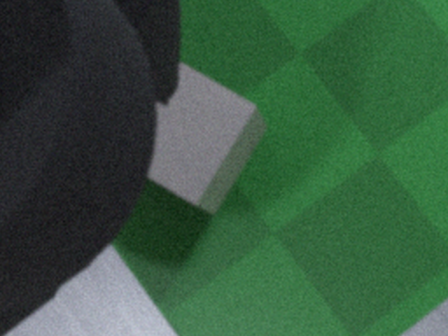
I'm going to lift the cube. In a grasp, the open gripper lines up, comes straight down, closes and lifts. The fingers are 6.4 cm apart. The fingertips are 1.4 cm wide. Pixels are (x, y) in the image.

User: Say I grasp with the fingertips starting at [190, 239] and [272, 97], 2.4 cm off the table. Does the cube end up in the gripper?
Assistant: Yes
